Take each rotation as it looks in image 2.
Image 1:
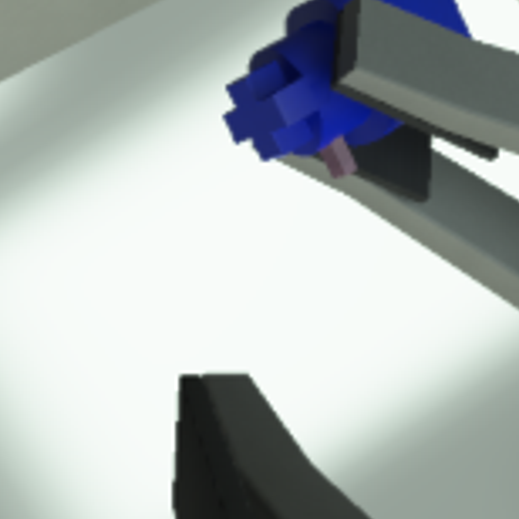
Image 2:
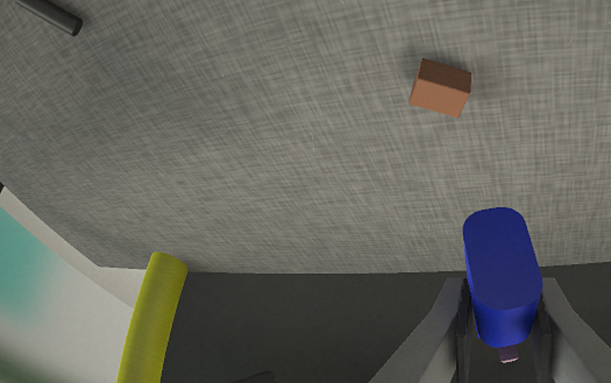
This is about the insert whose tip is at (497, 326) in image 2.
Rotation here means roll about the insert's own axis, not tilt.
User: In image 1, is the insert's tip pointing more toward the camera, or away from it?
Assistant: Toward
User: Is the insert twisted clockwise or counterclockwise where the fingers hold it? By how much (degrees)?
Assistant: Counterclockwise, 12°
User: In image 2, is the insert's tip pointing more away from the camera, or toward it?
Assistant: Away
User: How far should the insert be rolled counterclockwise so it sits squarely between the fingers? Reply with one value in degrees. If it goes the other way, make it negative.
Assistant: -12
